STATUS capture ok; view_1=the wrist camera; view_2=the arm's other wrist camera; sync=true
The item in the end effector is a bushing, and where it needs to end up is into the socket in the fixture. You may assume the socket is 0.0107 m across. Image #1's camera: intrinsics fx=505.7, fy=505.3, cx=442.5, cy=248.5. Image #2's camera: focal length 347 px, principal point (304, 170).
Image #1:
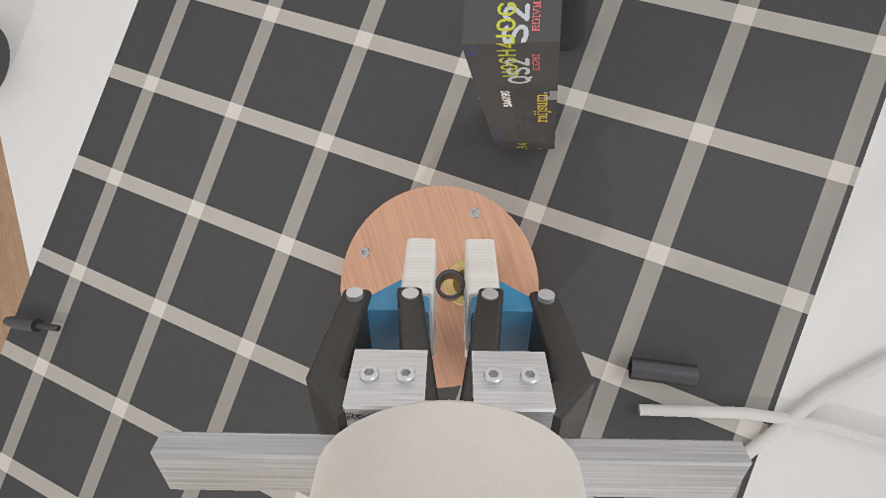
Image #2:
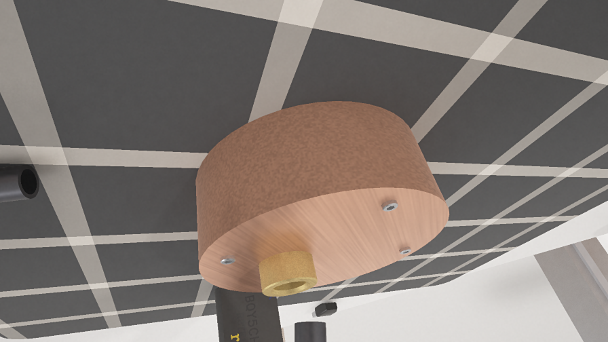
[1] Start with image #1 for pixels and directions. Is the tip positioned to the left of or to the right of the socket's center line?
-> Left
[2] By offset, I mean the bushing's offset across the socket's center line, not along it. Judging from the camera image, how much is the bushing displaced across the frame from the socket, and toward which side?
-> 4 mm toward the left
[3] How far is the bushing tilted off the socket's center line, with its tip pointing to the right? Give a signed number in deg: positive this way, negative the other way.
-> -11
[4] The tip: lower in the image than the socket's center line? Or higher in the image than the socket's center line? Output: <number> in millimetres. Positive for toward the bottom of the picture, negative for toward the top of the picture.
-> 2
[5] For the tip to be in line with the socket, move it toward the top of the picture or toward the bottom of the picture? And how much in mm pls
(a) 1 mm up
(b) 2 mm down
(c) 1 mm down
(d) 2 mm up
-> d
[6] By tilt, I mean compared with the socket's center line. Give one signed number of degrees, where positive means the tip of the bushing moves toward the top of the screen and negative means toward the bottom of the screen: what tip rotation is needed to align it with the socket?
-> 2
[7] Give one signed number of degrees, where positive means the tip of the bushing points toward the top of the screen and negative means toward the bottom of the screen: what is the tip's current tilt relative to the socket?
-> -2
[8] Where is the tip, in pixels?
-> (450, 288)
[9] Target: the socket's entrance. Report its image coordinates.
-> (466, 282)
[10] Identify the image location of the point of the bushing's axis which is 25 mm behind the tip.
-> (450, 284)
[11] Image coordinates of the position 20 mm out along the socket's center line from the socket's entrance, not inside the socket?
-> (457, 281)
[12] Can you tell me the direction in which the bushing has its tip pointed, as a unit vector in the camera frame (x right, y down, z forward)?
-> [0.01, 0.13, 0.99]
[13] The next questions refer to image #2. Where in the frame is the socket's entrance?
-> (290, 288)
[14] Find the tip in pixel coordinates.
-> (310, 323)
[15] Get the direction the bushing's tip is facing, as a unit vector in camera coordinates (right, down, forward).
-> [-0.01, -0.86, 0.51]
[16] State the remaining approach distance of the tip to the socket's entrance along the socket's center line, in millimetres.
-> 12 mm
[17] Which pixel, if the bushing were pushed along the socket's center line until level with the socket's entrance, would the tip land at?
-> (302, 283)
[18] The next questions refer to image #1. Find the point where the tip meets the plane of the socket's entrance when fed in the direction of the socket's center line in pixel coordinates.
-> (455, 289)
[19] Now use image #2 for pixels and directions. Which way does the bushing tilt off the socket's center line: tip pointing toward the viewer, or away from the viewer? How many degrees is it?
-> Toward, 2°
